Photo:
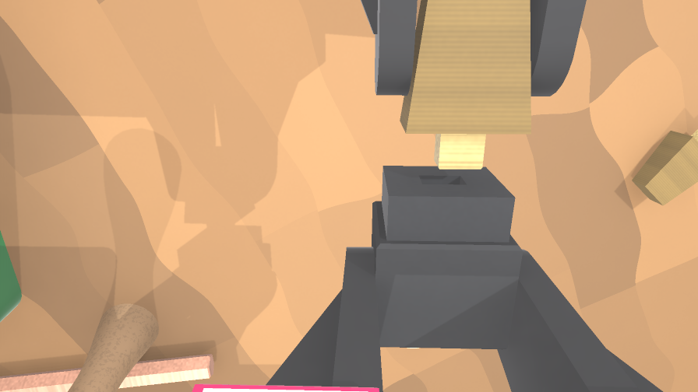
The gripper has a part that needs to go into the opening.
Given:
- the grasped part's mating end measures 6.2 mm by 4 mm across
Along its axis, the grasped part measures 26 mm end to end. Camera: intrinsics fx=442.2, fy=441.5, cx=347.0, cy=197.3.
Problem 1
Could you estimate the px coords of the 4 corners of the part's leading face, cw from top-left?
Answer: (433, 161), (475, 161), (482, 169), (438, 169)
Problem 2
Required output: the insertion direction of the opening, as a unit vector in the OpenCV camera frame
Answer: [0.00, 0.94, 0.35]
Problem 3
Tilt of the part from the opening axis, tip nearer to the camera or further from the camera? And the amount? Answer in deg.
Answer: 0°
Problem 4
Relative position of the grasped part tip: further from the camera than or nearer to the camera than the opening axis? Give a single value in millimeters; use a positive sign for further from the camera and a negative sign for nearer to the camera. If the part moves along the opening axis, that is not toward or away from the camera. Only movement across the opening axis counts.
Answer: -0.6
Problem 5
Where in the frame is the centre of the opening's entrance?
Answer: (442, 179)
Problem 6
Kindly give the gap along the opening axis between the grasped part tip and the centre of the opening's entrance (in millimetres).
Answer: 2.6
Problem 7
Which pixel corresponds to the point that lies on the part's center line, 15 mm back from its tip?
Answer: (466, 57)
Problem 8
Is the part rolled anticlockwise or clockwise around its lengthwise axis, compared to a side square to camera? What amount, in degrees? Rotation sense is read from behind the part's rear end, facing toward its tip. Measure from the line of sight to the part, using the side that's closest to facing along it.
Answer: 13° anticlockwise
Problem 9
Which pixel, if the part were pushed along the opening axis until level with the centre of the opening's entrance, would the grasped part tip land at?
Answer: (455, 182)
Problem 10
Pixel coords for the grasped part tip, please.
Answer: (457, 165)
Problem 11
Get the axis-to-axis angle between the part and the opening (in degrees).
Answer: 0
